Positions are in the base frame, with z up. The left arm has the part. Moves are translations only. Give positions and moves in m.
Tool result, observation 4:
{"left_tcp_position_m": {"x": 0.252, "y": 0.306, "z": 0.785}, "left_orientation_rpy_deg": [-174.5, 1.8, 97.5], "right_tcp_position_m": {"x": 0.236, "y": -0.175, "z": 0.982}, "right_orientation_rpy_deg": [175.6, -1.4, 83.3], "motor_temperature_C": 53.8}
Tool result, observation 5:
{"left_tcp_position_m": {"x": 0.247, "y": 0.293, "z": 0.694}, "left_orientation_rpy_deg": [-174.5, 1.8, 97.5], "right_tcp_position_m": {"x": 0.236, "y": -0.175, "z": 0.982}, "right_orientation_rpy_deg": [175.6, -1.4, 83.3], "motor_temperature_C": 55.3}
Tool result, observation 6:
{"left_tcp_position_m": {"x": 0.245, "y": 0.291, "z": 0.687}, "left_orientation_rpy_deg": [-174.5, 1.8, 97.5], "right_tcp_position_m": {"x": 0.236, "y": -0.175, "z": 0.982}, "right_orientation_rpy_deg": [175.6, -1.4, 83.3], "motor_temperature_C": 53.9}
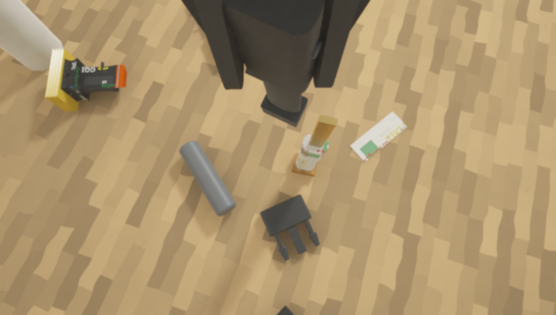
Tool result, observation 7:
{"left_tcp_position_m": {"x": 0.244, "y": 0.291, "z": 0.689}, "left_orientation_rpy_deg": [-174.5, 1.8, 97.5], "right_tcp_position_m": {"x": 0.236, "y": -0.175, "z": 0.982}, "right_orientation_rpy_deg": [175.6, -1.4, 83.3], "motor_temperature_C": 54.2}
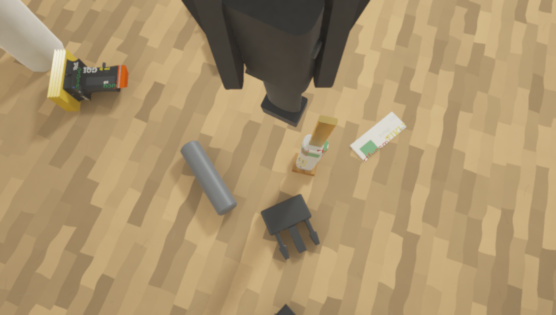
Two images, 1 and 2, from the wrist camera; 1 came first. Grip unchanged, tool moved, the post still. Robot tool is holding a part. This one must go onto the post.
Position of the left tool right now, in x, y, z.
{"x": 0.244, "y": 0.291, "z": 0.689}
